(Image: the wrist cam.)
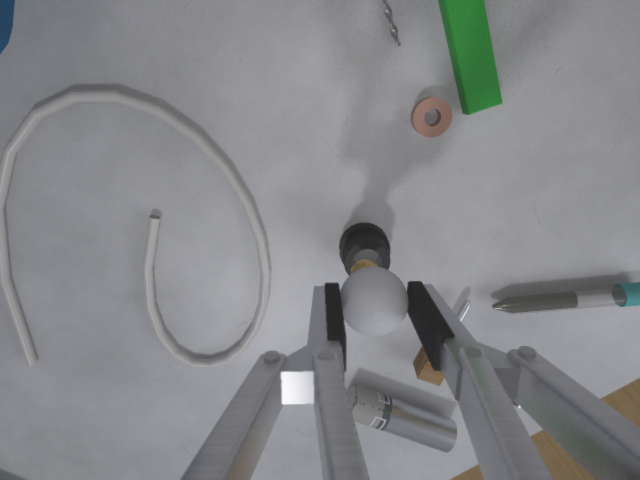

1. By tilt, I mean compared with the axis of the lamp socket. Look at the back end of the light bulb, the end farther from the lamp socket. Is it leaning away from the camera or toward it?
Toward it
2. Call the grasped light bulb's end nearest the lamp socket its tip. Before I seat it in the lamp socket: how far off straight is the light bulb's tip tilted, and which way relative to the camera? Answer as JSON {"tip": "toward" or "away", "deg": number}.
{"tip": "away", "deg": 3}
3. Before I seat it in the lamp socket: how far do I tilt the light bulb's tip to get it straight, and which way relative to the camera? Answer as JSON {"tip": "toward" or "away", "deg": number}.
{"tip": "toward", "deg": 3}
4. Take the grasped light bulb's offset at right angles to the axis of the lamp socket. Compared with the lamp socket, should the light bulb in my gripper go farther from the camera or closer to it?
It should go farther from the camera.
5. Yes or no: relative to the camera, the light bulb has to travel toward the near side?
No
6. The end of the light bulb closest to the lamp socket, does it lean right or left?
It leans left.
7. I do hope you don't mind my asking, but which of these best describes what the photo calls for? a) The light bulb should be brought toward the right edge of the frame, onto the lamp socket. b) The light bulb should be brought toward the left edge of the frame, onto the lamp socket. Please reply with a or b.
a
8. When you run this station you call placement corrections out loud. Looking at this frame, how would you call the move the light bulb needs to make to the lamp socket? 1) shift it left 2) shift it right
2
